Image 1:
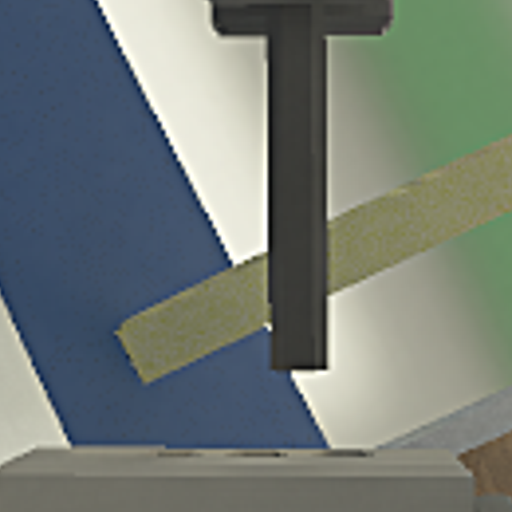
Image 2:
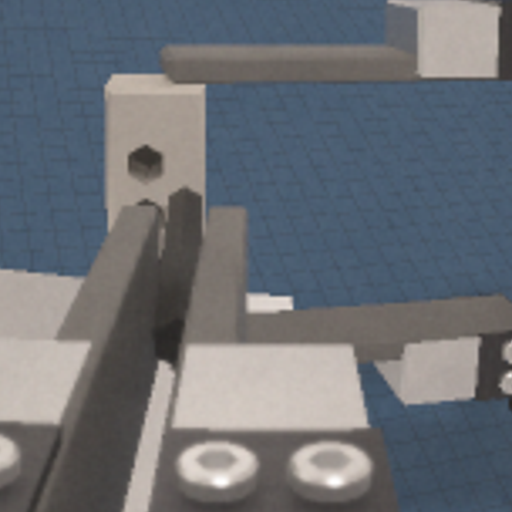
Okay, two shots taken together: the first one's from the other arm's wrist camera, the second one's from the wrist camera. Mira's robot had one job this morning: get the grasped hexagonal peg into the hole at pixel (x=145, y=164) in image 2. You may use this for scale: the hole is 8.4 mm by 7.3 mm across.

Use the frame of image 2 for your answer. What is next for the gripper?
Move the grasped hexagonal peg 0.008 m left and 0.005 m up in the image. Then slide it straight in.
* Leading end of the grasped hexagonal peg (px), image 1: (299, 370)
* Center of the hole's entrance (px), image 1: (341, 454)
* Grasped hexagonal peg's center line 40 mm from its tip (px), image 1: (296, 43)
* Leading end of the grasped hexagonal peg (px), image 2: (185, 204)
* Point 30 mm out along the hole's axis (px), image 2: (135, 203)
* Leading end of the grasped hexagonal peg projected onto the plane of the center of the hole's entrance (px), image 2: (186, 190)
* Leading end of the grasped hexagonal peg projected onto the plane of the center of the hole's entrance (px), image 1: (299, 461)
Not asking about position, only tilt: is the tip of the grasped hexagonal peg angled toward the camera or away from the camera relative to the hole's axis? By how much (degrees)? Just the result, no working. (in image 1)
0 degrees
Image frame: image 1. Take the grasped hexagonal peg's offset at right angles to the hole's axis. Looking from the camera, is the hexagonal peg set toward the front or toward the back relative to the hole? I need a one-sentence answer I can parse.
It is set toward the front.
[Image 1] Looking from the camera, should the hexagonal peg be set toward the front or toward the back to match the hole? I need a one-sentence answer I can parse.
It should be set toward the back.
